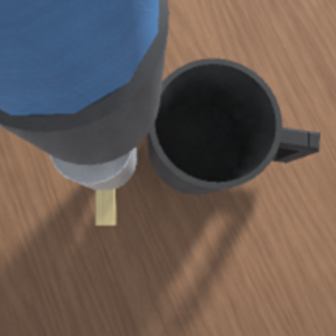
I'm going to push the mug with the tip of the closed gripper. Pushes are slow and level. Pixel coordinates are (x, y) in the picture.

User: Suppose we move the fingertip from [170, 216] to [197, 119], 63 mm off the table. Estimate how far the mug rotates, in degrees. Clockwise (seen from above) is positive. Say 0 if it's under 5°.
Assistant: 35

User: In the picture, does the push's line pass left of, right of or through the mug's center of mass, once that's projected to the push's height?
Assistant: Left of it

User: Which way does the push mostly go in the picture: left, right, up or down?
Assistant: up
